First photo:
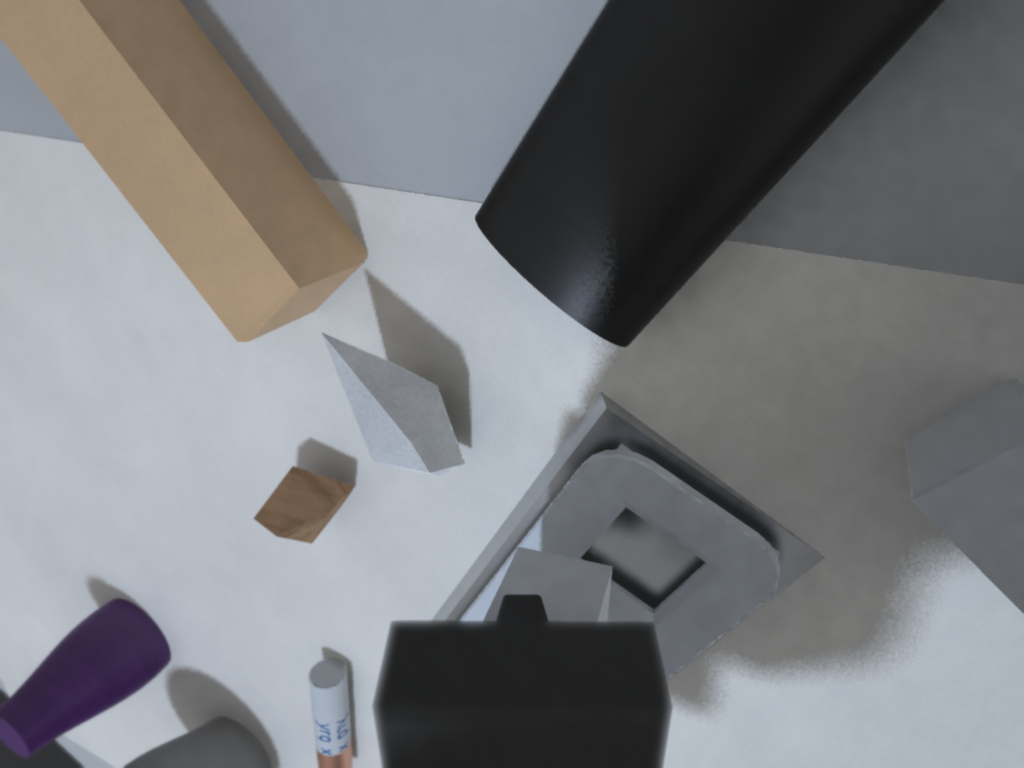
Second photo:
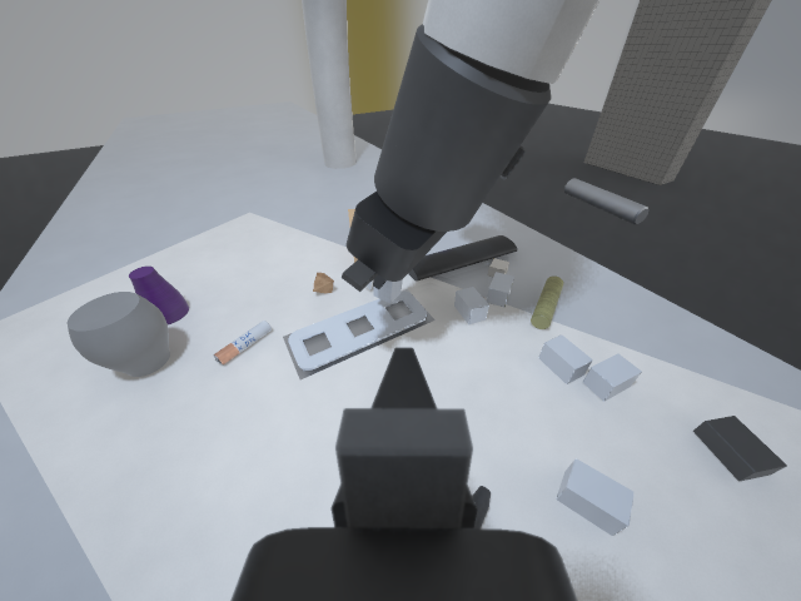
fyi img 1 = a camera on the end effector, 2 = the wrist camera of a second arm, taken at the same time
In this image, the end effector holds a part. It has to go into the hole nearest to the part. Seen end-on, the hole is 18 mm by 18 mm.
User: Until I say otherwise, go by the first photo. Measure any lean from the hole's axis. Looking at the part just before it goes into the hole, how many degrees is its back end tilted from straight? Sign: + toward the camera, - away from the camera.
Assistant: +3°
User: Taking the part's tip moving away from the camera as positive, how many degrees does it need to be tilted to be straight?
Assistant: -3°
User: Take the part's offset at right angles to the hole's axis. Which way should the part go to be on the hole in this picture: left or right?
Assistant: right
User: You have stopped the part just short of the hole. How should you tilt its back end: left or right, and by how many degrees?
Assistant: Left, 3°
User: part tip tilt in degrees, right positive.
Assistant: -3
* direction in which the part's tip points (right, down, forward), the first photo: [0.30, -0.41, 0.86]
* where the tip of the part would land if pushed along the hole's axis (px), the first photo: (580, 551)
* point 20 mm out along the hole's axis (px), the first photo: (613, 645)
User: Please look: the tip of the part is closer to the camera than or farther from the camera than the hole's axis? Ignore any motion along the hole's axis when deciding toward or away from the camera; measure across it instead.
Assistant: farther
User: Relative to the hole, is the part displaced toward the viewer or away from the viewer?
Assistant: Away from the viewer
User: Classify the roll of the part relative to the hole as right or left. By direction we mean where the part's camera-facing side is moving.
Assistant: left
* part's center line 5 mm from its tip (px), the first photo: (556, 610)
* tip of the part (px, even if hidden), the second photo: (387, 294)
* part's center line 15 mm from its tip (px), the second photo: (388, 281)
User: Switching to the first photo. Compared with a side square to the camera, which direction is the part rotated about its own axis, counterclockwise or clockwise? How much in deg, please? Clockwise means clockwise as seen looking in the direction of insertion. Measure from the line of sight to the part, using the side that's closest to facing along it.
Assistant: counterclockwise, 12 degrees
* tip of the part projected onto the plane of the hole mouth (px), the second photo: (387, 304)
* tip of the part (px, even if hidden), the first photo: (563, 591)
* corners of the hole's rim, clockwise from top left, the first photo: (624, 510), (706, 567), (652, 617), (576, 564)
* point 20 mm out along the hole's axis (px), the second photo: (399, 292)
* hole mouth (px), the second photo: (398, 309)
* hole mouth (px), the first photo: (638, 565)
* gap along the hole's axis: 11.3 mm
